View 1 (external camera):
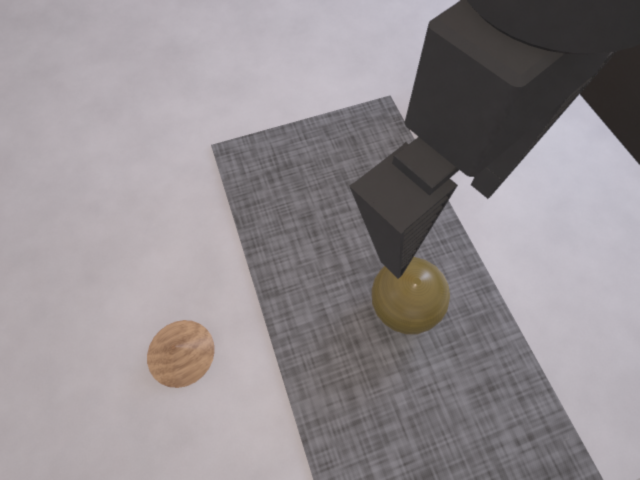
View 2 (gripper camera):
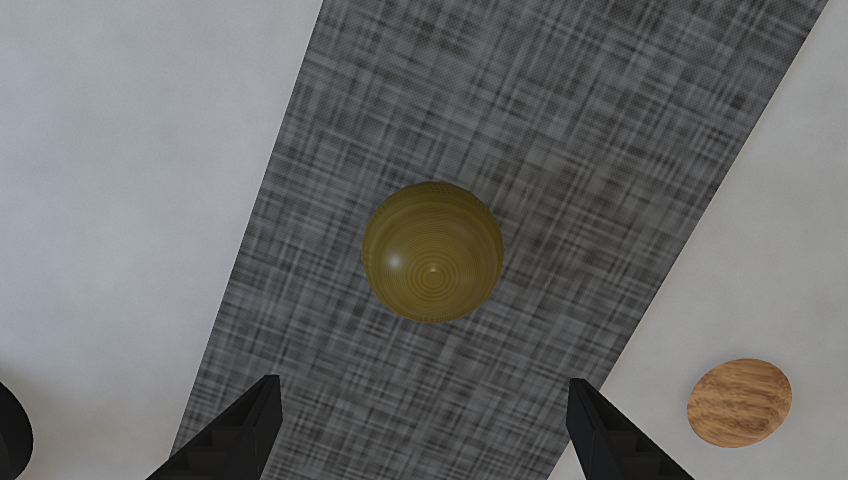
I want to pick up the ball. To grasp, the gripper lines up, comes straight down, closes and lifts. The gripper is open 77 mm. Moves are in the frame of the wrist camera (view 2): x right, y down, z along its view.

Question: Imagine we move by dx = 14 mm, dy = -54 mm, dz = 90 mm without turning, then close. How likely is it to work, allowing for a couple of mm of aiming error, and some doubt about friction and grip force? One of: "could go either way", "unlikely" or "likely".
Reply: could go either way

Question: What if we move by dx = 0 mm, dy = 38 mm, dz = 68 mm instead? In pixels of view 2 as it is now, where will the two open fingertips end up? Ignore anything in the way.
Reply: [325, 447] and [523, 450]

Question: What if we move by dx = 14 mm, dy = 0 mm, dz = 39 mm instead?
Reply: [351, 366] and [579, 368]
